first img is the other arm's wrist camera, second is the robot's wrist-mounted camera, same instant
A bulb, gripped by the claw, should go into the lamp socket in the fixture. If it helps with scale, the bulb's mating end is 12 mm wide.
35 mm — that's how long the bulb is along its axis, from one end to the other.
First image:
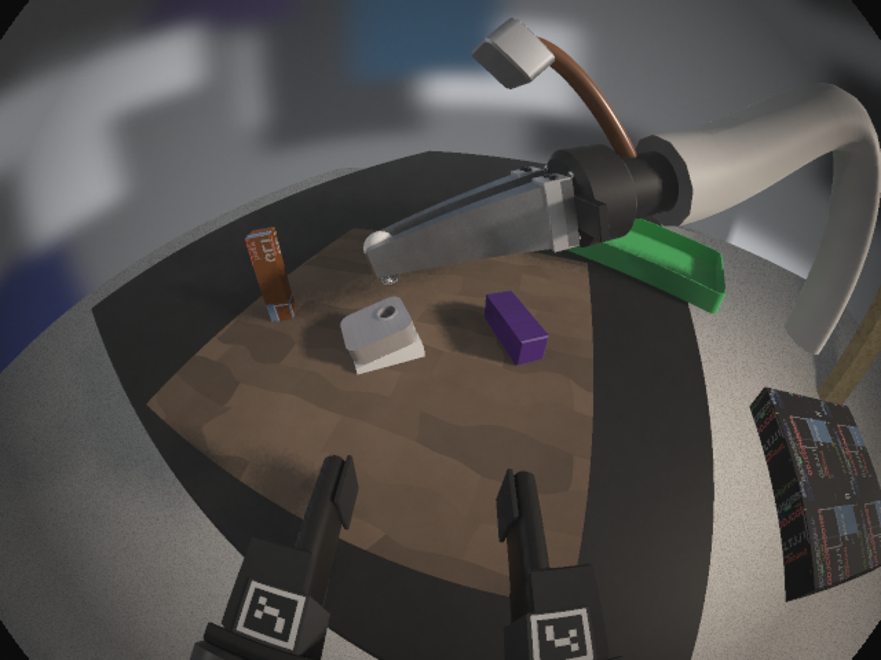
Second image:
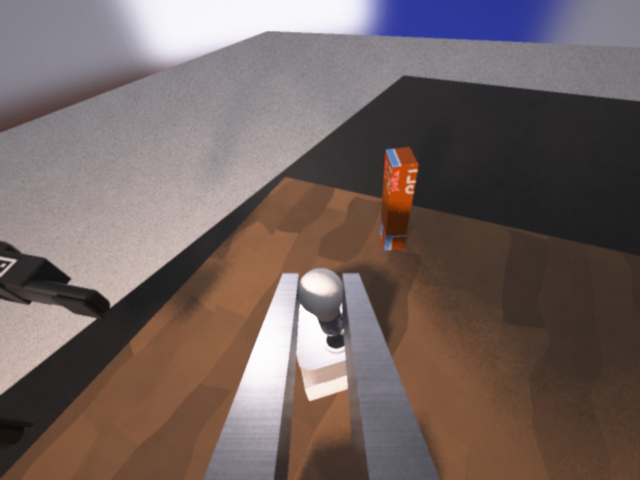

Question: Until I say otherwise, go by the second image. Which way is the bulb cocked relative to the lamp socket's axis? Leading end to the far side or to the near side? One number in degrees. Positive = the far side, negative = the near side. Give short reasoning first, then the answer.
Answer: Leading end at [332, 326]
30 mm back along its center line: [317, 283]
If it were straight, that would be at [323, 280]
The difference has a component of 1.8 px to the near side
At about 1.6 px/mm, that's 1.8 / 1.6 = 1.1 mm
Its tail end leans asin(1.1 / 30) = 2° that way, so its leading end points to the far side
=> 2
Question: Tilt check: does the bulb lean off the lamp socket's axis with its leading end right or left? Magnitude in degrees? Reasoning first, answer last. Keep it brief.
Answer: Leading end at [332, 326]
30 mm back along its center line: [317, 283]
If it were straight, that would be at [323, 280]
The difference has a component of 6.6 px left
At about 2.36 px/mm, that's 6.6 / 2.36 = 2.8 mm
Its tail end leans asin(2.8 / 30) = 5° that way, so its leading end points right
=> 5° right
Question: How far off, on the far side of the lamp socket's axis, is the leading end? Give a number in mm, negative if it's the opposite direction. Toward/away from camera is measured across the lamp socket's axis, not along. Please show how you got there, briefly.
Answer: The second image: leading end at [332, 326], lamp socket at [336, 339]
The first image: leading end at [390, 279], lamp socket at [386, 311]
Let g be the gap along the axis, d the offset away from the second image's camera, and s the offset to the right in the second image
s ≈ -0.7 mm
In the second image it looks 6.2 mm out along the axis: 0.6 g + 0.8 d = 6.2
In the first image it looks 18.7 mm out along the axis: 0.81 g + 0.05 d + 0.59 s = 18.7
Solving: g = 24.2 mm, d = -10.4 mm
=> -10.4
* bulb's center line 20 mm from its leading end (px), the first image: [382, 254]
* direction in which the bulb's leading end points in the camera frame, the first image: [0.15, 0.66, 0.74]
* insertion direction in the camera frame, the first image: [0.21, 0.71, 0.68]
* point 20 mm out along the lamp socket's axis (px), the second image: [332, 315]
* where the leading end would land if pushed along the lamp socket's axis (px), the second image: [338, 355]
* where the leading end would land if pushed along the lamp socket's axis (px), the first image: [400, 307]
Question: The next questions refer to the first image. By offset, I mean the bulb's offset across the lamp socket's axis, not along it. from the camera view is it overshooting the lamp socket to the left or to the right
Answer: to the right
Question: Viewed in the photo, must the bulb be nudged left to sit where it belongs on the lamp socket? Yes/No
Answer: Yes
